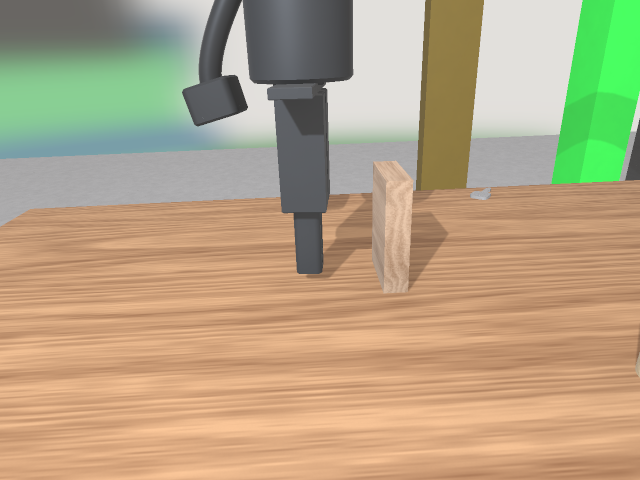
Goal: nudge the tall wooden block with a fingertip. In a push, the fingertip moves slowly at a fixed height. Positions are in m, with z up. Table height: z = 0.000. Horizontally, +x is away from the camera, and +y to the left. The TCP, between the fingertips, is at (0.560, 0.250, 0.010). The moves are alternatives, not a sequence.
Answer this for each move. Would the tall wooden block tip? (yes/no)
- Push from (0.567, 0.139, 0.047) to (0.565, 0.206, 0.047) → yes
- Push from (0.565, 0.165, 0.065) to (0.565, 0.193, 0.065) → yes
